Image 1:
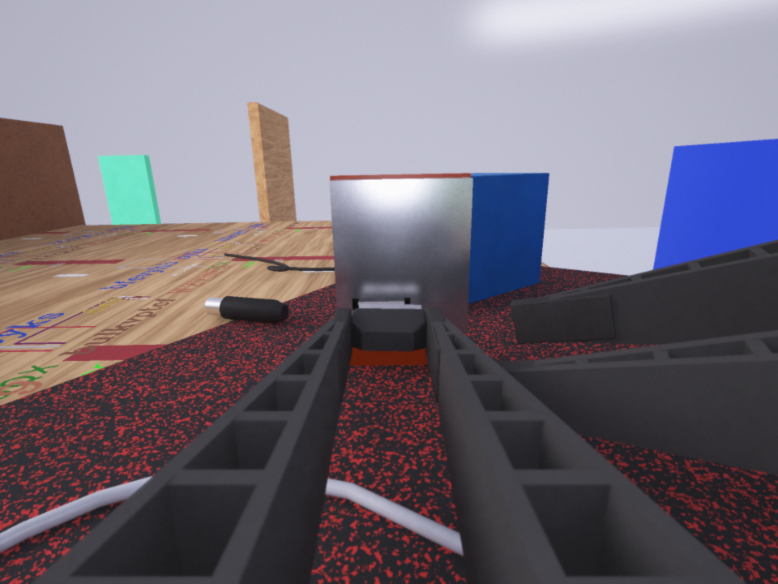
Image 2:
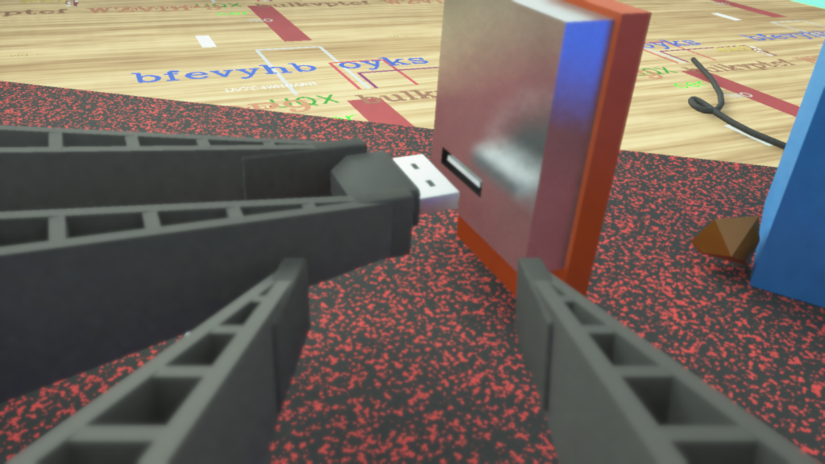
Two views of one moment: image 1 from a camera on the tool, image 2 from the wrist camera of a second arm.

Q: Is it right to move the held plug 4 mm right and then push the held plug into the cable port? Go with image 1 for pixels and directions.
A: No. That move goes the wrong way. Shift the held plug 4 mm left. Then push it straight in.
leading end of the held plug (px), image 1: [390, 310]
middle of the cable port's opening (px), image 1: [381, 303]
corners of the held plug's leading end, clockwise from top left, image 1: [360, 303], [421, 304], [420, 316], [360, 315]
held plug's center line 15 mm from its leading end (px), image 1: [389, 324]
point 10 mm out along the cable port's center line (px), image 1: [380, 311]
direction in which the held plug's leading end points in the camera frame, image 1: [0.03, -0.32, 0.95]
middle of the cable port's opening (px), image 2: [460, 171]
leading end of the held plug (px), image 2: [439, 180]
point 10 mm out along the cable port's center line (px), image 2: [429, 175]
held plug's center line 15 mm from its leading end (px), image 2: [390, 188]
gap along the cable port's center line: 9 mm
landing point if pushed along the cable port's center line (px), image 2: [467, 176]
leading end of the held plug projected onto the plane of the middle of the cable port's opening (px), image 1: [390, 303]
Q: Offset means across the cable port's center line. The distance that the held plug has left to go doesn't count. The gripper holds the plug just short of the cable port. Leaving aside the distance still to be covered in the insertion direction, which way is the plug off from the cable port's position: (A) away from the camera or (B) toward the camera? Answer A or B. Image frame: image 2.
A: B
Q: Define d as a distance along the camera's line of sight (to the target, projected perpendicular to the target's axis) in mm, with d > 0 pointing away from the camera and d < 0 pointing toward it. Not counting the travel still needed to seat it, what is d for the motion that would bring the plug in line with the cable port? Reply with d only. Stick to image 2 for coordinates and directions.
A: 4
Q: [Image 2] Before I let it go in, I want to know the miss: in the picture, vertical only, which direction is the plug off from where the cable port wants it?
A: Down
